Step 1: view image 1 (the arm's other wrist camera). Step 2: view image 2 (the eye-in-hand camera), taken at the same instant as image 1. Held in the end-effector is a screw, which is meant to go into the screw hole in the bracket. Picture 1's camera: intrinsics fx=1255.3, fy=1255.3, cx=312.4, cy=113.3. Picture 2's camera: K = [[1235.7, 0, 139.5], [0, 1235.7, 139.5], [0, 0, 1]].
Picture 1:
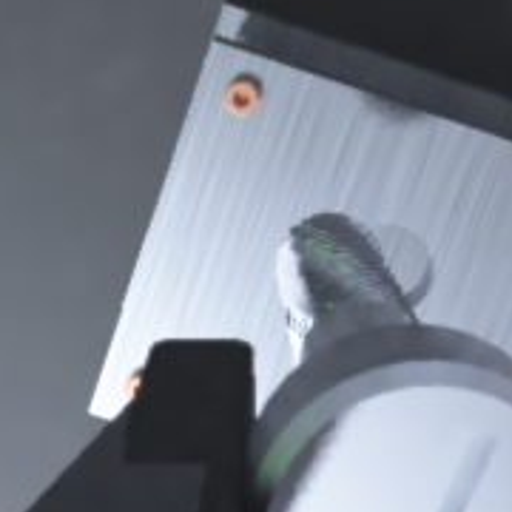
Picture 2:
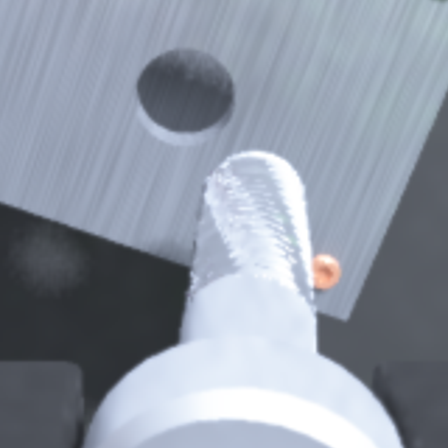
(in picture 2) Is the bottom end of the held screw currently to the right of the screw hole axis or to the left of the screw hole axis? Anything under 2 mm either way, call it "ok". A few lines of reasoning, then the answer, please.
Tip at (253, 199), screw hole at (184, 97)
Gap along the axis ≈ 17.7 mm
Pushed straight in, it lands at (248, 154)
Its miss has a component of 61.8 px to the right
Scale that way ≈ 8.0 px/mm
Offset = 61.8 / 8.0 = 7.7 mm
So: Right
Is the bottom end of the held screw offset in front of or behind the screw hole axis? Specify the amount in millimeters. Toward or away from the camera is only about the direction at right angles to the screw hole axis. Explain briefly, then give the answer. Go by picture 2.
Picture 2: tip at (253, 199), screw hole at (184, 97)
Picture 1: tip at (328, 261), screw hole at (385, 271)
Let g be the gap along the axis, d the offset away from picture 2's camera, and s the offset to the right in picture 2
s ≈ 7.7 mm
In picture 2 it looks 10.9 mm out along the axis: 0.24 g + 0.97 d - 0.1 s = 10.9
In picture 1 it looks -2.7 mm out along the axis: 0.34 g - 0.92 d - 0.21 s = -2.7
Solving: g = 17.6 mm, d = 7.7 mm
So: Behind, 7.7 mm
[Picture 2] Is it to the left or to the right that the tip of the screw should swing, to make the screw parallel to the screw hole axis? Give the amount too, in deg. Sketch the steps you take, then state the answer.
Tip at (253, 199)
50 mm back along its center line: (243, 442)
If it were straight, that would be at (278, 417)
The difference has a component of 35.6 px to the left
At about 13.62 px/mm, that's 35.6 / 13.62 = 2.6 mm
Its tail end leans asin(2.6 / 50) = 3° that way, so its tip points to the right
So: Left, 3 degrees
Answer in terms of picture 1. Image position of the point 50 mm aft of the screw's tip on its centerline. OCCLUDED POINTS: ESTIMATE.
(394, 449)
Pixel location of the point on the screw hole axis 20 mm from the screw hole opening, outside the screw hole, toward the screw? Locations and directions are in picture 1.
(401, 329)
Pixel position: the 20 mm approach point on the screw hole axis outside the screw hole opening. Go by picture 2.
(181, 142)
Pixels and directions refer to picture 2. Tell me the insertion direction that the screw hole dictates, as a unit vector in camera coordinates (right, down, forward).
[0.05, -0.27, 0.96]
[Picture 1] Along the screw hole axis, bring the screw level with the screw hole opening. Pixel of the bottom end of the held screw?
(321, 217)
